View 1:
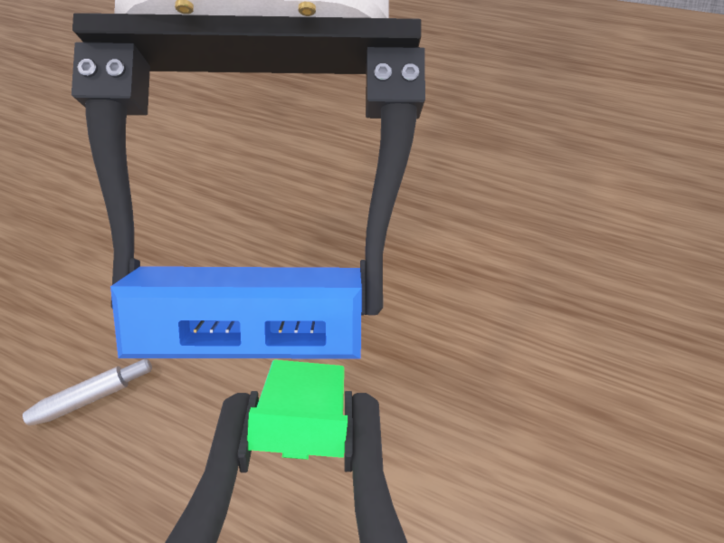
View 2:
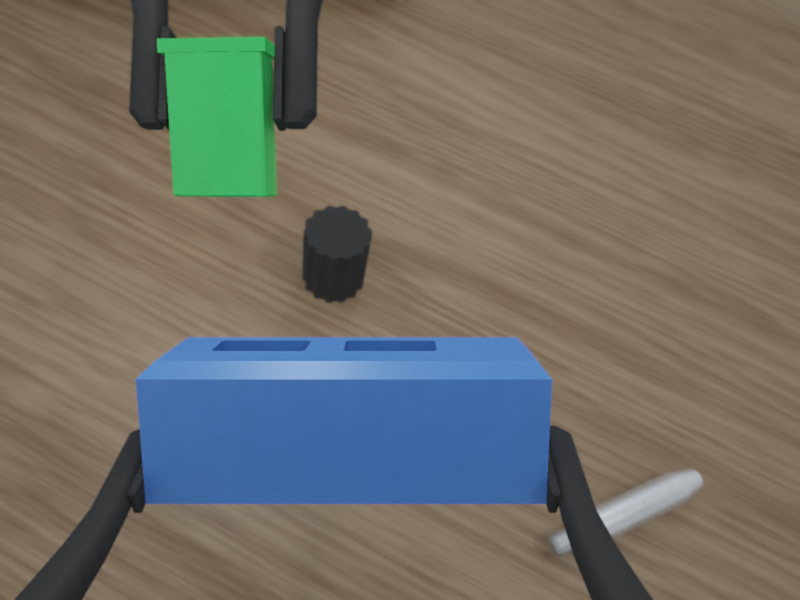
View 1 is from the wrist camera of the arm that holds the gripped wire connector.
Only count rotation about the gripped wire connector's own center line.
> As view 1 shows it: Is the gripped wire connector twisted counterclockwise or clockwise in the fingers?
clockwise
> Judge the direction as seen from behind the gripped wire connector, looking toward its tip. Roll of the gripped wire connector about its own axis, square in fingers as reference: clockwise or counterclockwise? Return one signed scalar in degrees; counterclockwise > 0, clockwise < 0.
-5.2
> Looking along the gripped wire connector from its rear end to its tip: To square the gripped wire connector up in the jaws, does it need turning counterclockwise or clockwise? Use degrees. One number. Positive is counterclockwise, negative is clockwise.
5.2
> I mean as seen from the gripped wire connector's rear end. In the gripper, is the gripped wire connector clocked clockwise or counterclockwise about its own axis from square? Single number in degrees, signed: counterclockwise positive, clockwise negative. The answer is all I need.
-5.2
